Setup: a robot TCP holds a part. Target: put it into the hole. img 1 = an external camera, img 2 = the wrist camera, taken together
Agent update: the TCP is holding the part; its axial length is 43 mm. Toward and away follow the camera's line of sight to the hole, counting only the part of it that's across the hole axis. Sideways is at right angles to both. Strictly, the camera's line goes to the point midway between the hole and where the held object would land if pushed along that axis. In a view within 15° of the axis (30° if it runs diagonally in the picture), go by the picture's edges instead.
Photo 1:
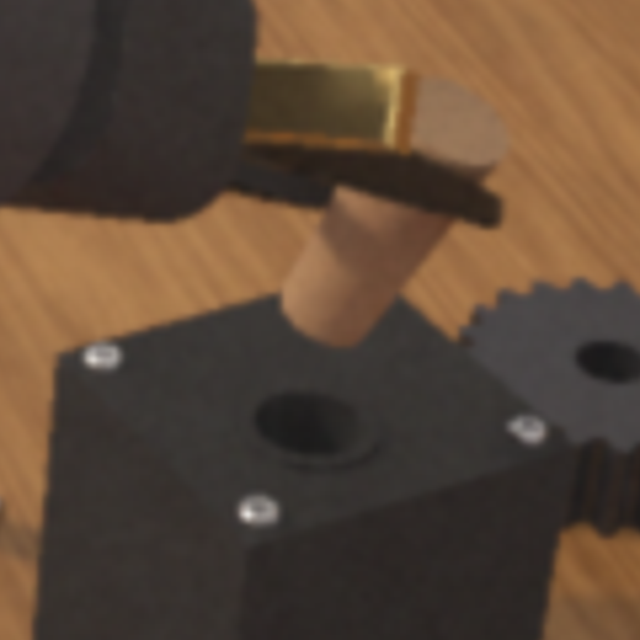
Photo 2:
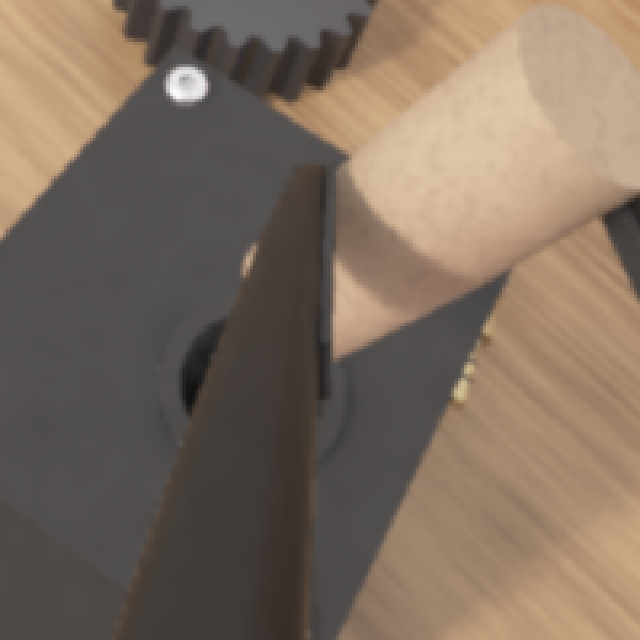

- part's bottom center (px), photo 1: (323, 311)
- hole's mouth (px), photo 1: (309, 423)
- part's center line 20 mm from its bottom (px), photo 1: (382, 224)
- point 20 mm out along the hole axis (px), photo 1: (322, 318)
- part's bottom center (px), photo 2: (299, 297)
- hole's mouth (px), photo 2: (254, 384)
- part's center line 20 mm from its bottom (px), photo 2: (422, 212)
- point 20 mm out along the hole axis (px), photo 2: (296, 304)
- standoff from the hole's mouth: 21.3 mm
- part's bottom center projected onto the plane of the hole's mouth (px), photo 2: (253, 383)
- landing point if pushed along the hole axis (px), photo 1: (309, 423)

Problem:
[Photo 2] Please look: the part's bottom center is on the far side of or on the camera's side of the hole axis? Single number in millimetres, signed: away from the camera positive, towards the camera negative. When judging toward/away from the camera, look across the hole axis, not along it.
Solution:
0.0

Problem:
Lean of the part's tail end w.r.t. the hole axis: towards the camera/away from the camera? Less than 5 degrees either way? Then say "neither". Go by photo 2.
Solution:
away

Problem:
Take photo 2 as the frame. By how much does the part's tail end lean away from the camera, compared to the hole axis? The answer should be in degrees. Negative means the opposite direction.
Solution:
11

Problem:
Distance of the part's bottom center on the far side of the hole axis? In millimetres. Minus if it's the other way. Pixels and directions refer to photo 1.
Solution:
0.0
